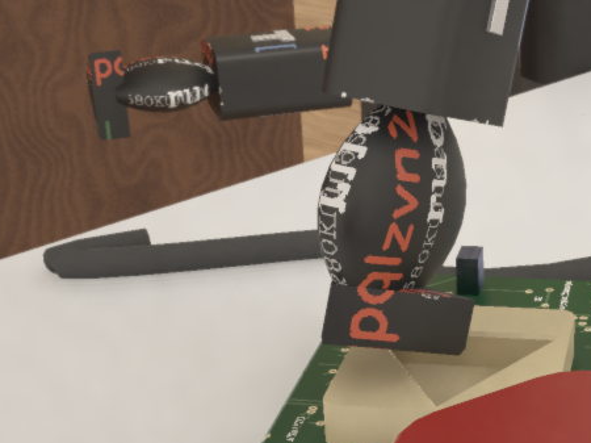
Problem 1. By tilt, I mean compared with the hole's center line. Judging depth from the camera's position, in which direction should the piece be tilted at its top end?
Toward the camera's position

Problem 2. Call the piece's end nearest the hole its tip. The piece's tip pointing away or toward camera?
toward

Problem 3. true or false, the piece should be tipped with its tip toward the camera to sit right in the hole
false

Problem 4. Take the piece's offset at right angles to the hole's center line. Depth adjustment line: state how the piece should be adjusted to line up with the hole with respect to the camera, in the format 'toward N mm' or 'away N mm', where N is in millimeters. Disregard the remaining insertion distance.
away 5.5 mm

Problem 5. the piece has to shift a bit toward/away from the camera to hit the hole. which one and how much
away, 5.5 mm

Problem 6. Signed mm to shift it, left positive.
-13.9 mm

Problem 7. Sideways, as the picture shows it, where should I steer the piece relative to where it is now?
Further right

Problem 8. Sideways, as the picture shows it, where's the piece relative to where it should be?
Too far left

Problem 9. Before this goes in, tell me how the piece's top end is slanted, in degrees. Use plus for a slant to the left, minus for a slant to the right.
-12.8°

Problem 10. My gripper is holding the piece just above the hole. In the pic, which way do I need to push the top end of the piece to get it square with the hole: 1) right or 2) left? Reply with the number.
2
